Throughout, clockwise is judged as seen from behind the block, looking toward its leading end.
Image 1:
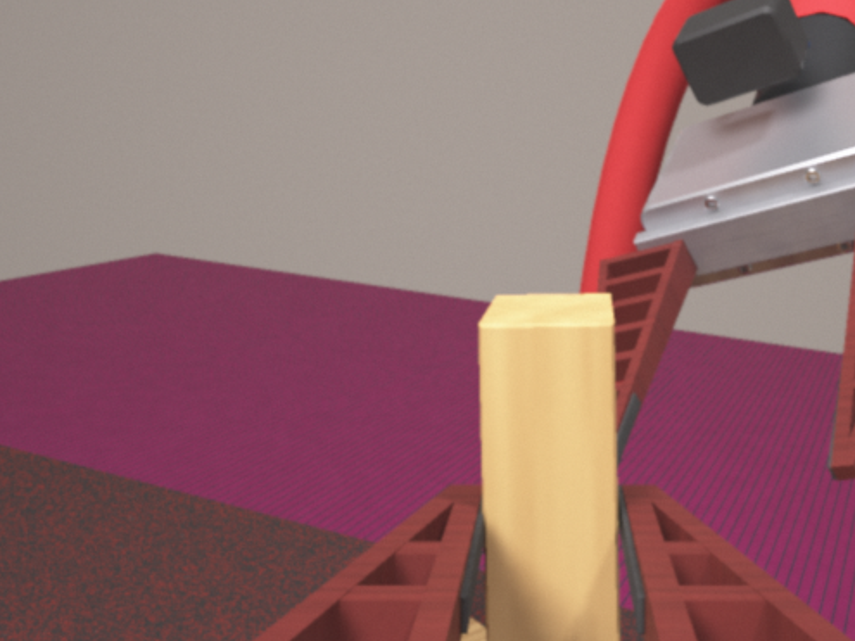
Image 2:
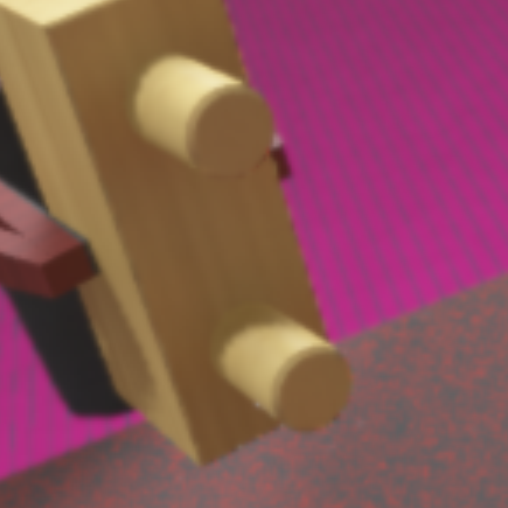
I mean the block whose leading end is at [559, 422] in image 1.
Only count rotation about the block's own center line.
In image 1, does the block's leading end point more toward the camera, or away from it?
away

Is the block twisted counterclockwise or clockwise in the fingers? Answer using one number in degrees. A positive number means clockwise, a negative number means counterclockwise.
-1.2
